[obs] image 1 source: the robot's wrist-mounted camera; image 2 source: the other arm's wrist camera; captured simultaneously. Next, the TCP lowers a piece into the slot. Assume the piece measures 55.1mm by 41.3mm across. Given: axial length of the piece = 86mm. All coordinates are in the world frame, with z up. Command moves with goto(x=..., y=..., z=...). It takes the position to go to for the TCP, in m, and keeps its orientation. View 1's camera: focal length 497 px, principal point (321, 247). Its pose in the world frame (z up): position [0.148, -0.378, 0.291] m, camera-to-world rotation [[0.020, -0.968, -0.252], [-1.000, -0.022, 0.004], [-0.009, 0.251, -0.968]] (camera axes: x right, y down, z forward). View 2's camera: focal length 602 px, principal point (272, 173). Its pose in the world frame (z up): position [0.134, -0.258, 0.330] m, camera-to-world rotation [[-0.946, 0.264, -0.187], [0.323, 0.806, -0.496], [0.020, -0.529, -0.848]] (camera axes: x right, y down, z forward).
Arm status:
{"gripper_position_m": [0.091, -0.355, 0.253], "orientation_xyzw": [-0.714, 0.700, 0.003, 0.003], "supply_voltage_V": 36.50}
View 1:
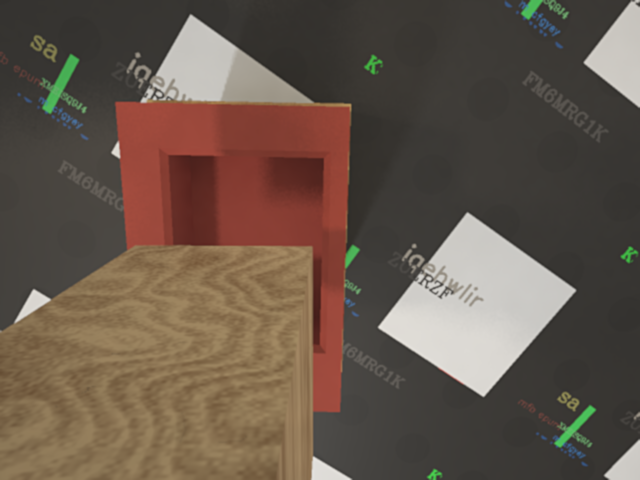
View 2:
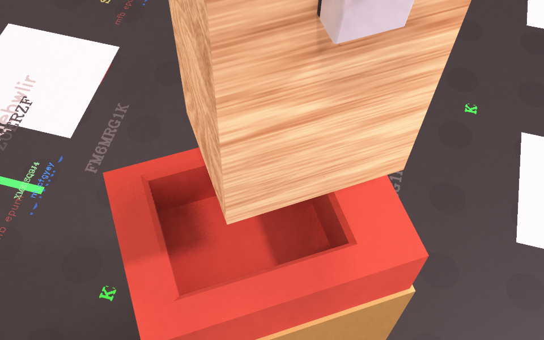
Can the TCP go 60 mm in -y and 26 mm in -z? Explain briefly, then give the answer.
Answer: Now at [0.091, -0.355, 0.253]
Move by [0.000, -0.060, -0.026]
x: 0.091 + 0.000 = 0.091
y: -0.355 - 0.060 = -0.415
z: 0.253 - 0.026 = 0.227
=> goto(x=0.091, y=-0.415, z=0.227)
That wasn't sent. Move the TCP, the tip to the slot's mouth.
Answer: goto(x=0.107, y=-0.354, z=0.220)
